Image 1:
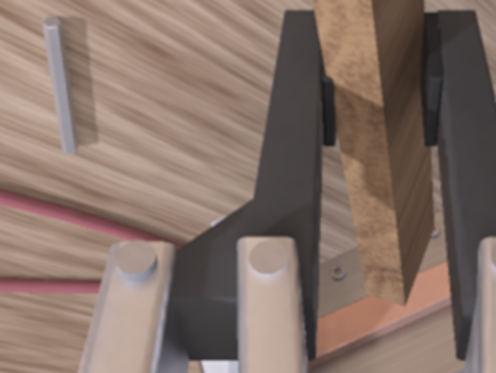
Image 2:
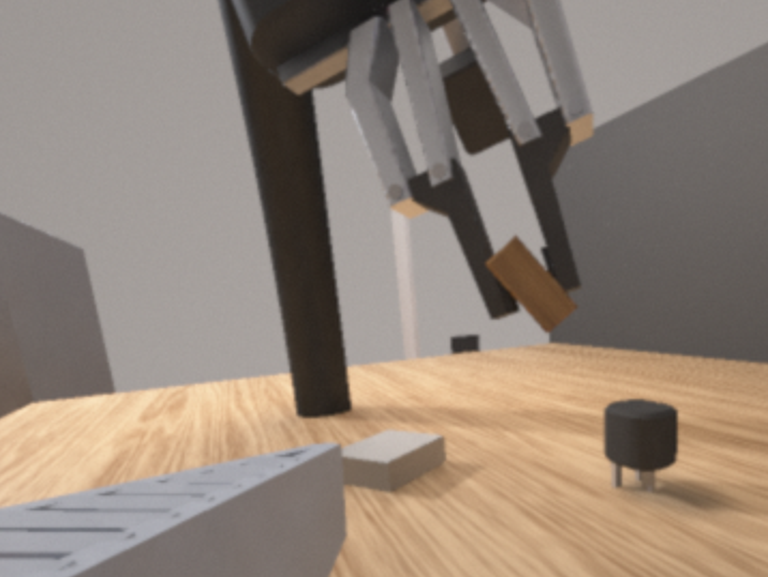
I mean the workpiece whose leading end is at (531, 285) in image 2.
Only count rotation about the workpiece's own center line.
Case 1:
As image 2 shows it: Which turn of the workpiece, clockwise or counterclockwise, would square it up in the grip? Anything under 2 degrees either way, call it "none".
Clockwise
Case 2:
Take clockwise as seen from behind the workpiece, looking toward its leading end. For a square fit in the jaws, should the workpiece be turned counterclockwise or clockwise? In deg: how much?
Counterclockwise, 21 degrees
